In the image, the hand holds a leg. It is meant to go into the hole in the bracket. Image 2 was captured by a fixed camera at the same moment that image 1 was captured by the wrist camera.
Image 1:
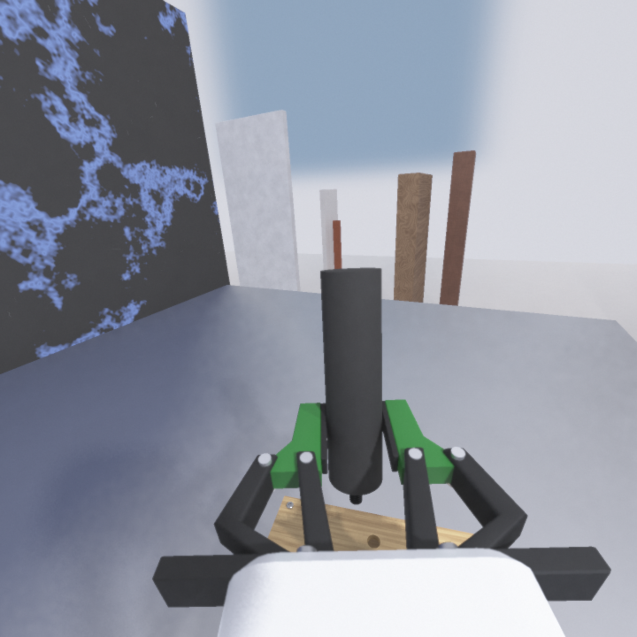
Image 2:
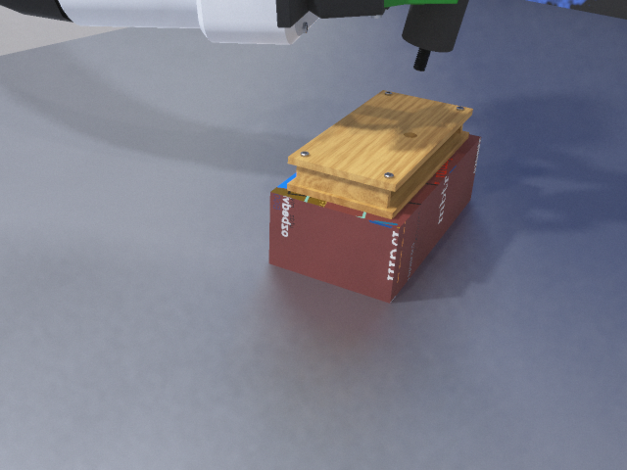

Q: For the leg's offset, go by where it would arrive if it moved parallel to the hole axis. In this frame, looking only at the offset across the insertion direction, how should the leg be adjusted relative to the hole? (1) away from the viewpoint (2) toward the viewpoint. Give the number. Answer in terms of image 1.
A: 1

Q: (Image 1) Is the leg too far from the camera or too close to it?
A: Too close to the camera, by 2 mm.

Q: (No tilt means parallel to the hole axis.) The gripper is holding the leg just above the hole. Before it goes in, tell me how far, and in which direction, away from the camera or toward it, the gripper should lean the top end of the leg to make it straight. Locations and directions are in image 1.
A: 10 degrees, toward the camera

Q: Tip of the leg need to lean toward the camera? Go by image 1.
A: No

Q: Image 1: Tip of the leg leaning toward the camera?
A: Yes

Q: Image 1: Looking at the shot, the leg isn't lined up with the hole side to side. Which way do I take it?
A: Right
